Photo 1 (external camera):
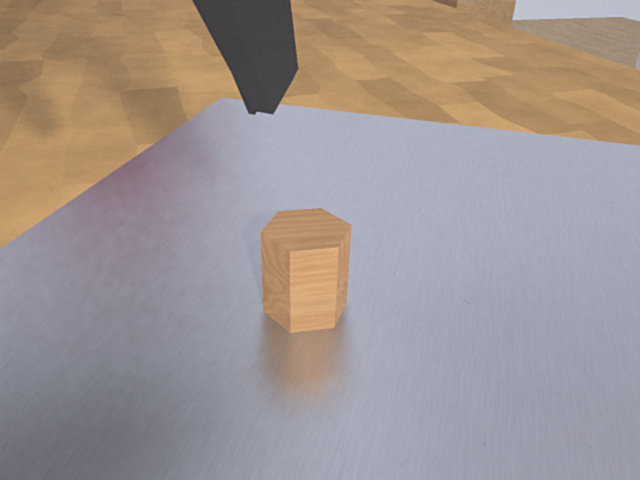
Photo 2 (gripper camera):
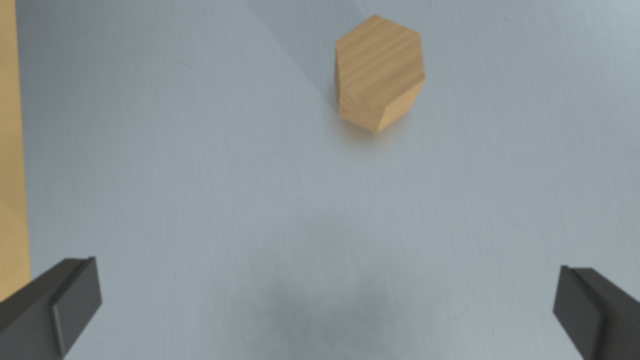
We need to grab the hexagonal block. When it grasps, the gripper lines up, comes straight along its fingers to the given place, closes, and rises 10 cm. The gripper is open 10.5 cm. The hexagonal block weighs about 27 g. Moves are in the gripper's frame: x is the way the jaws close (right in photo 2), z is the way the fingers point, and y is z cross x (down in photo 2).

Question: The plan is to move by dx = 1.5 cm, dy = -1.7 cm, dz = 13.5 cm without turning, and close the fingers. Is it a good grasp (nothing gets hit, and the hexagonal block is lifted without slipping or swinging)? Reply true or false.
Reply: true
